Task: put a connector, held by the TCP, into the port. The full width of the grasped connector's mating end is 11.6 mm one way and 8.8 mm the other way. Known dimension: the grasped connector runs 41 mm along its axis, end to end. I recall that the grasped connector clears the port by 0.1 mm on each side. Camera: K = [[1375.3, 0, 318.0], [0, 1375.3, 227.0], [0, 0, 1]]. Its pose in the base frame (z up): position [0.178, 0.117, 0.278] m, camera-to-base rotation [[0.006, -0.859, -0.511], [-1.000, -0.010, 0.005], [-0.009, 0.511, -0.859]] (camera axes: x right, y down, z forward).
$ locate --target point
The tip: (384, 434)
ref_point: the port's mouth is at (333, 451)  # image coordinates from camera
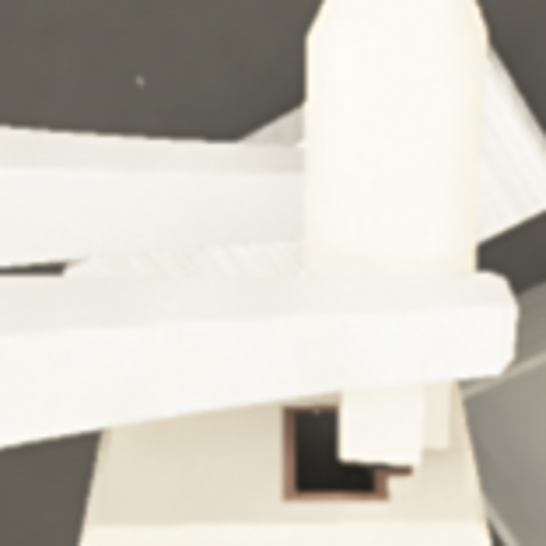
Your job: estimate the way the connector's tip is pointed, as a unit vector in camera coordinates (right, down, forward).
[-0.02, 0.96, 0.28]

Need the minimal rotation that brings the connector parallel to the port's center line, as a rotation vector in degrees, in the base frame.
[0, -11, 1]

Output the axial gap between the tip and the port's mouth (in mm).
1

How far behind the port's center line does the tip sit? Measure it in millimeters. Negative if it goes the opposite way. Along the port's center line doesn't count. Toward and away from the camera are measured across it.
1

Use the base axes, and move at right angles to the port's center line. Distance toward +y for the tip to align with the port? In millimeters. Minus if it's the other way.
4

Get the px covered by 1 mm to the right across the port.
11.5

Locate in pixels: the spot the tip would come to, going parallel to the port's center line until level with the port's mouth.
(383, 446)

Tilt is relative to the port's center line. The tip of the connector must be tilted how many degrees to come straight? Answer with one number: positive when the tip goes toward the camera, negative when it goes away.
-11°

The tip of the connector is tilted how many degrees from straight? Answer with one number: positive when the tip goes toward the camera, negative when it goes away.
+11°

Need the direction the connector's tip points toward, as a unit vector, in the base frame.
[-0.97, 0.01, 0.25]

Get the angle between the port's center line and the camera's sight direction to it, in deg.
53

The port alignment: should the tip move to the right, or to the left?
left

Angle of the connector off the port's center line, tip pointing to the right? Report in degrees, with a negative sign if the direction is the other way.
0

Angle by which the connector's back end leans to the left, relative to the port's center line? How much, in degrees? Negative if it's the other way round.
0

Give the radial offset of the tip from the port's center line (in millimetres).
4
